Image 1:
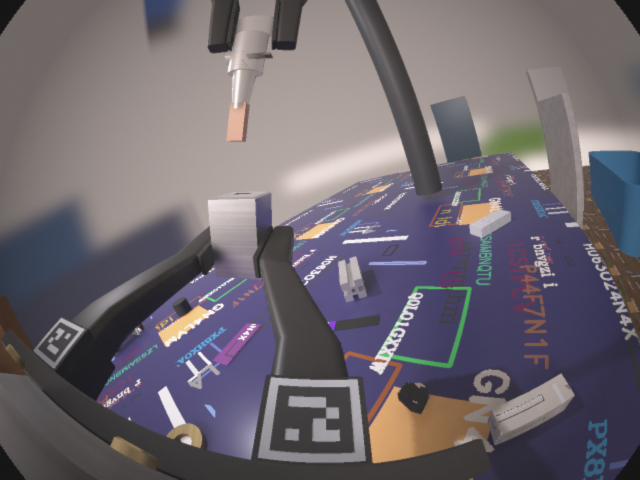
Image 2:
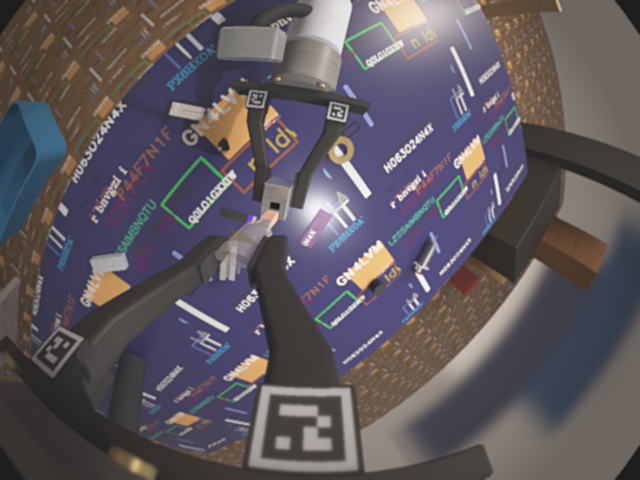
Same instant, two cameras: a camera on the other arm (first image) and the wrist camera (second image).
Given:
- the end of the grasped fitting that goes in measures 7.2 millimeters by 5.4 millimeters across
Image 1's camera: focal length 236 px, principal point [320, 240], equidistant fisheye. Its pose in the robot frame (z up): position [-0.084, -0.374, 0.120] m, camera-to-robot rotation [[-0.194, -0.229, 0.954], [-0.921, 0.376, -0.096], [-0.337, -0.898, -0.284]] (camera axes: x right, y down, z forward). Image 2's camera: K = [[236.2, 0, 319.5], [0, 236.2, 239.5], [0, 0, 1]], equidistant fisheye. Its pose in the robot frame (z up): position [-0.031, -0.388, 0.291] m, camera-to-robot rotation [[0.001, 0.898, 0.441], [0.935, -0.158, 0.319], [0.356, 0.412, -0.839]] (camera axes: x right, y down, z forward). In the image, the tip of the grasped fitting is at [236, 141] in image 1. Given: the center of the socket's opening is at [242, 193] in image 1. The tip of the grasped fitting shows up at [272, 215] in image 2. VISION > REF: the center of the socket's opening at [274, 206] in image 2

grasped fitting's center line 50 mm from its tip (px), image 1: [250, 42]
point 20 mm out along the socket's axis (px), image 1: [242, 148]
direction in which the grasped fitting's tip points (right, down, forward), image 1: [-0.09, 0.96, 0.28]
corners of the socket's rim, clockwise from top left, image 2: [270, 201], [280, 203], [279, 210], [269, 208]
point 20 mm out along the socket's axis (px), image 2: [269, 213]
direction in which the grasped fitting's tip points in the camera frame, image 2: [0.07, -0.38, 0.92]
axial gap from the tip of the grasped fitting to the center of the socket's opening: 23 mm
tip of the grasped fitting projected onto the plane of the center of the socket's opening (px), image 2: [278, 205]
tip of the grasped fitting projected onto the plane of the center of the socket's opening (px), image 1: [236, 193]
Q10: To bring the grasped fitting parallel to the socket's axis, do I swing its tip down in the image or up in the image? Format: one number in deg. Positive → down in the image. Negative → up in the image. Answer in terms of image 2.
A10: -1.0
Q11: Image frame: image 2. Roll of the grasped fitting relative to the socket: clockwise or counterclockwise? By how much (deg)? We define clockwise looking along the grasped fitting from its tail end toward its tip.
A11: counterclockwise, 0.8°
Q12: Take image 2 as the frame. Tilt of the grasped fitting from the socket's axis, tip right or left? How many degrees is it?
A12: right, 4.2°
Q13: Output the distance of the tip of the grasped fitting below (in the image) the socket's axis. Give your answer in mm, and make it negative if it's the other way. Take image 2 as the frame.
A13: 0
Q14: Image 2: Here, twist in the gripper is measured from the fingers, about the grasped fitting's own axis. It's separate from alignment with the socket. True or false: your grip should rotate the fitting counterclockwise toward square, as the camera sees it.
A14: True
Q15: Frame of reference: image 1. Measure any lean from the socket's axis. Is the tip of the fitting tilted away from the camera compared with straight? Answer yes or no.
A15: yes
